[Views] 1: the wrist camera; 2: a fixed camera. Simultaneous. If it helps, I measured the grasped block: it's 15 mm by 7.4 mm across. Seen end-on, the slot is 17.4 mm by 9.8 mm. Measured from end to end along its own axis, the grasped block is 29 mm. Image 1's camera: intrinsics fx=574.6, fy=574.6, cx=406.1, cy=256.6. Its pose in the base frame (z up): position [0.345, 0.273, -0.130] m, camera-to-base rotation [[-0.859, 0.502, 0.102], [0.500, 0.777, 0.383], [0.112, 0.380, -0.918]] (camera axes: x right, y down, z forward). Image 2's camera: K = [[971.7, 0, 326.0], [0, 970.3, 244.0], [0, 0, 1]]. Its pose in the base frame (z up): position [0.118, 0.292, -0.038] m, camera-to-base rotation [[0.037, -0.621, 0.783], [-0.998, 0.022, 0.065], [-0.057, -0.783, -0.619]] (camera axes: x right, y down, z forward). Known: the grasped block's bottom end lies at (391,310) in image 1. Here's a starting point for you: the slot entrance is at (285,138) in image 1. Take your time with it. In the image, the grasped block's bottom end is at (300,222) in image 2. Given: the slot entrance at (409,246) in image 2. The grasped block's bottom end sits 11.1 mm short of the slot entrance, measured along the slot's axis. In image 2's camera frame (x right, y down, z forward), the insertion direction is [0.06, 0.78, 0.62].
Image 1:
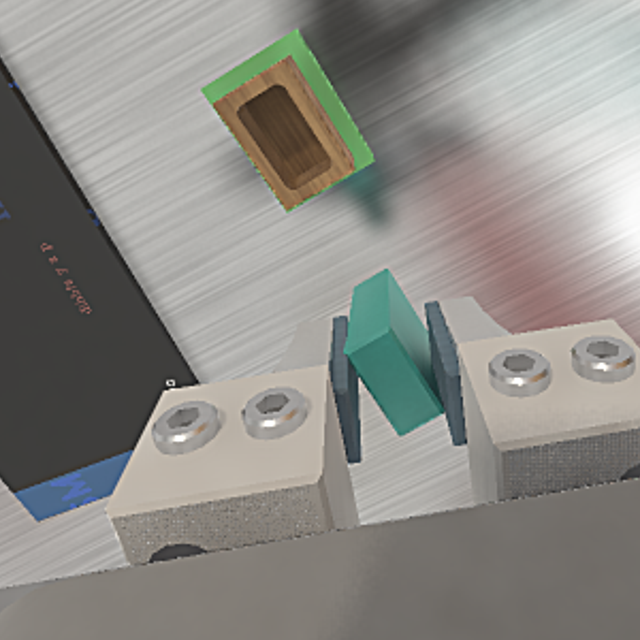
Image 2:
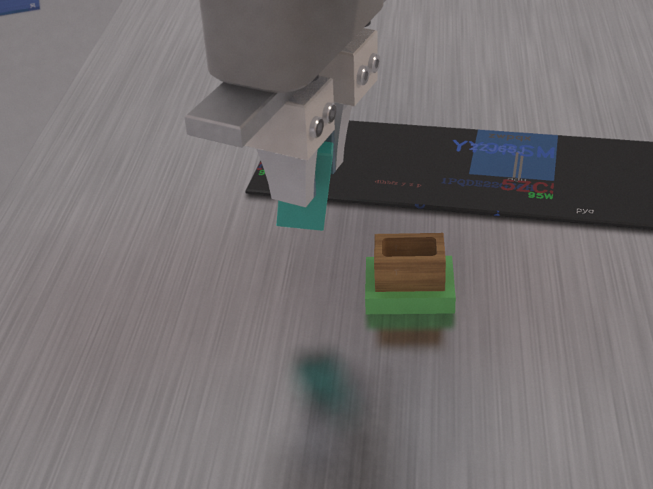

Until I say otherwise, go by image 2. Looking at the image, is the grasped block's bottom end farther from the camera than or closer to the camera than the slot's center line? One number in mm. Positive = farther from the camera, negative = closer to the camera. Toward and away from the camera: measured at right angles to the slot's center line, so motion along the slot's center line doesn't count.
1.2
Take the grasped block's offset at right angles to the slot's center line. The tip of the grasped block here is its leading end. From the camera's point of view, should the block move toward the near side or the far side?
Toward the near side.
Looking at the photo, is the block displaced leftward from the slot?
Yes
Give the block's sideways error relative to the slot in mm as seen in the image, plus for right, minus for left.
-34.4 mm
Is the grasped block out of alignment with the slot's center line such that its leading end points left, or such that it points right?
left
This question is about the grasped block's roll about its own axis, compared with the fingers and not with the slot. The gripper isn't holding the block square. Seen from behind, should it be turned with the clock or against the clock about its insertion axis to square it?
It should be turned with the clock.
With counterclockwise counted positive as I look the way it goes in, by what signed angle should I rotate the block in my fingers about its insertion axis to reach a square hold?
-23°
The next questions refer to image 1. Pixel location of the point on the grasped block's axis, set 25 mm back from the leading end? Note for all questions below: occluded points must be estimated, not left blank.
(394,370)
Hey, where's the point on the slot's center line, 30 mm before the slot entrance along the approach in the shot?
(267,183)
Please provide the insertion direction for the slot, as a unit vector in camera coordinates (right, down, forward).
[-0.11, -0.38, 0.92]
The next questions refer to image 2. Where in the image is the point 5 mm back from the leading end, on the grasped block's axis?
(301,210)
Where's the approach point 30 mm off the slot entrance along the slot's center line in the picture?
(408,169)
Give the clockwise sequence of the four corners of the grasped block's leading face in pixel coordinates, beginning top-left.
(279,214), (322,218), (322,231), (277,226)
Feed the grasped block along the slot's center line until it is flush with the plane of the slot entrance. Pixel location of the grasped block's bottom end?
(303,249)
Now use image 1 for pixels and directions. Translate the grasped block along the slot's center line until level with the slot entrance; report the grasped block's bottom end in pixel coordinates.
(386,284)
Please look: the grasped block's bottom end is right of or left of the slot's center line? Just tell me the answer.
right
